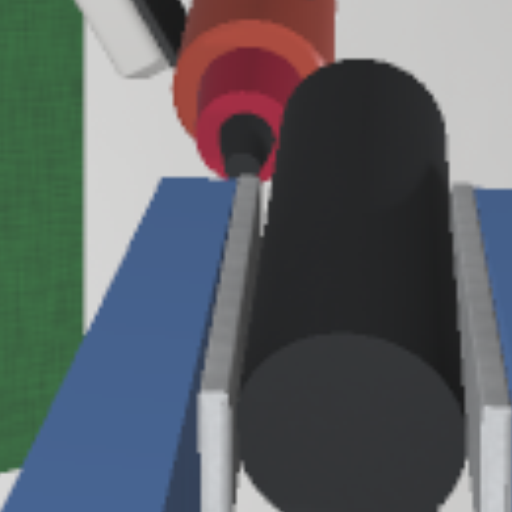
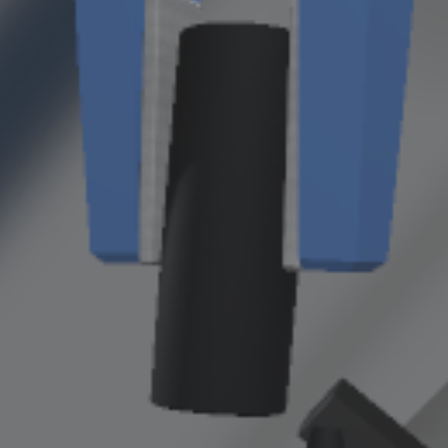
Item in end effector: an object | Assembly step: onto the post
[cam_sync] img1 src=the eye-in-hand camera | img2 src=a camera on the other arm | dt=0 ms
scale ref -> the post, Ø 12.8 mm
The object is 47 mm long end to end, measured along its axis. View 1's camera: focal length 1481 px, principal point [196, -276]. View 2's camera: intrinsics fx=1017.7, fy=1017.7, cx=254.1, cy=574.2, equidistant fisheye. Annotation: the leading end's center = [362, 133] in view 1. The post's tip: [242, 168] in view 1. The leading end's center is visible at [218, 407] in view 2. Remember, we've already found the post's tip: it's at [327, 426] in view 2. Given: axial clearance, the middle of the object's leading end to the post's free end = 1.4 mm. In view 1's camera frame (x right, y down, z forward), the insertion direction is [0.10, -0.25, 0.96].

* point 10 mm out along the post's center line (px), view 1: [235, 222]
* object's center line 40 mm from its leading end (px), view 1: [351, 378]
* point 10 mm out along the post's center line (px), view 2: [334, 347]
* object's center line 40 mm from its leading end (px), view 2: [244, 91]
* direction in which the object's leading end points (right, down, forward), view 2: [-0.08, 0.96, 0.27]
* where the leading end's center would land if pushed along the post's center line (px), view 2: [217, 418]
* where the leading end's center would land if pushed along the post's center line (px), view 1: [362, 126]

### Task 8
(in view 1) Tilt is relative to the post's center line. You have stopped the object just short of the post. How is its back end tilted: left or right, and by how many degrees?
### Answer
Left, 2°

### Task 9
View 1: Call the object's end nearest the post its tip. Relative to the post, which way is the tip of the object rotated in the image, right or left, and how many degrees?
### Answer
Right, 2 degrees

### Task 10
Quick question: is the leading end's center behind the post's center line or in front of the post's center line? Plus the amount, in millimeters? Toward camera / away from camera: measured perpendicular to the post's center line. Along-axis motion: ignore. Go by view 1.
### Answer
in front, 6.3 mm

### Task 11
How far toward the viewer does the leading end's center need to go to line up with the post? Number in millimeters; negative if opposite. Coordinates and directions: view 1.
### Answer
-6.3

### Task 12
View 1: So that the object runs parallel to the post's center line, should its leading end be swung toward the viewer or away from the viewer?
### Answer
toward

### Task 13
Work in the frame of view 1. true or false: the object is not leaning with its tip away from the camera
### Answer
false
